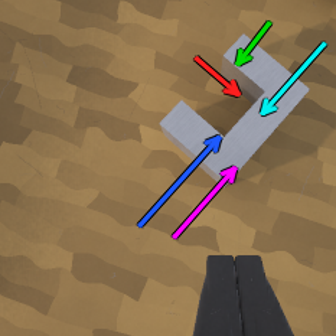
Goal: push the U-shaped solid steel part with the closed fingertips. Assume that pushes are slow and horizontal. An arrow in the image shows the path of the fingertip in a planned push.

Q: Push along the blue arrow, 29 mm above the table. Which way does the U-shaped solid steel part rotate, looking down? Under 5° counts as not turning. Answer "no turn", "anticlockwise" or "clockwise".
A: no turn
